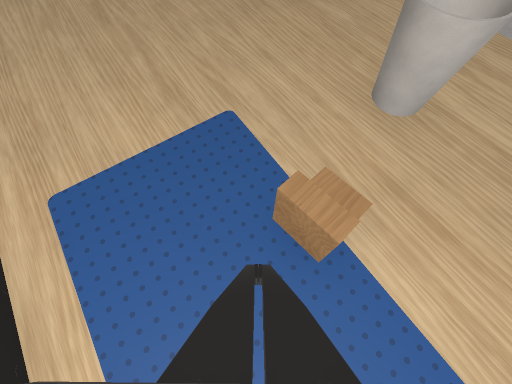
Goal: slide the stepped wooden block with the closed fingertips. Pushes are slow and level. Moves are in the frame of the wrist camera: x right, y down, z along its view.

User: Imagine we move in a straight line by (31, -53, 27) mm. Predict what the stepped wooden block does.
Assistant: It slides, and turns clockwise by about 25° (seen from above).
